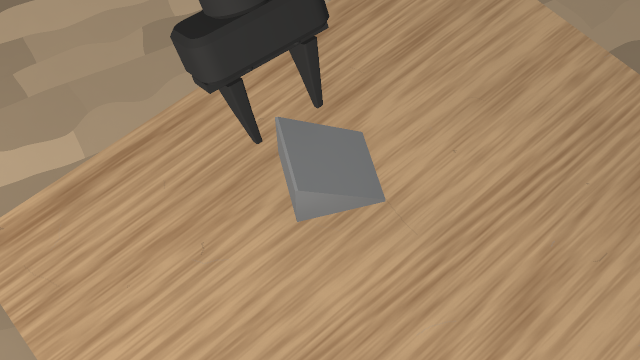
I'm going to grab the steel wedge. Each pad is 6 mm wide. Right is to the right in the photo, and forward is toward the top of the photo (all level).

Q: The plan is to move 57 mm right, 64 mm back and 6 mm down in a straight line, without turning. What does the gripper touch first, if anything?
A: The steel wedge
